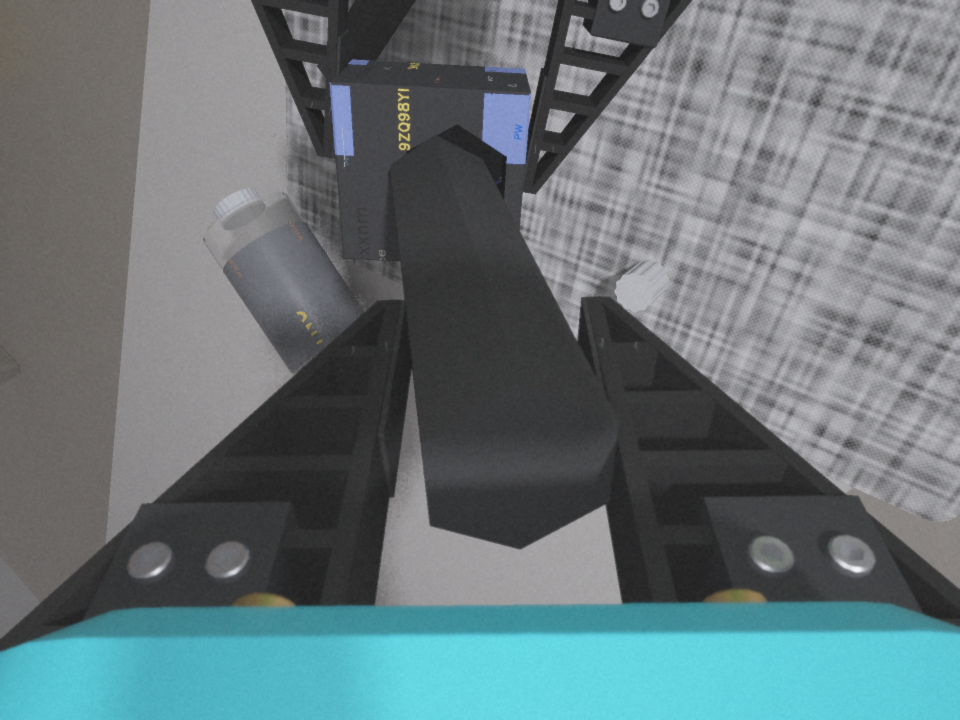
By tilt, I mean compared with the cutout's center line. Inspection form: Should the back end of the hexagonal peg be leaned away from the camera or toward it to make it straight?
The back end should be leaned 2° away from the camera.
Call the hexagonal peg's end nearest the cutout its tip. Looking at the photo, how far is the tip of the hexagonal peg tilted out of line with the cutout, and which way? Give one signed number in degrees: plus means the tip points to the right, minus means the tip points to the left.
-9°
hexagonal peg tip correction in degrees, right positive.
9
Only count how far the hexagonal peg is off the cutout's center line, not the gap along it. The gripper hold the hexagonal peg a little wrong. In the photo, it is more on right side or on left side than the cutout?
Left side
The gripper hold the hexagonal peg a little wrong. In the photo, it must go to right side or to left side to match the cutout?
Right side
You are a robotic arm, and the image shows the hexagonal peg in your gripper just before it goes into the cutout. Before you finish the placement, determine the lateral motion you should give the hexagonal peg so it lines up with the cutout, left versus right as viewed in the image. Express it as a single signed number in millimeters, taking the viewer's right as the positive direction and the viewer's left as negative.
+4.4 mm
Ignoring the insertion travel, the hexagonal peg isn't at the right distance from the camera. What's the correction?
Bring it closer to the camera.
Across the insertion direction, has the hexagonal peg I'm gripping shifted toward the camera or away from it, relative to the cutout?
It has shifted away from the camera.
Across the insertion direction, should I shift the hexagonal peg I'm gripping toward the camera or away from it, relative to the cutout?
I should shift it toward the camera.
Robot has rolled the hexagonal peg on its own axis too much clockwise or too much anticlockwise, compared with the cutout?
anticlockwise
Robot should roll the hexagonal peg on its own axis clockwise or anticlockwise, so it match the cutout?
clockwise
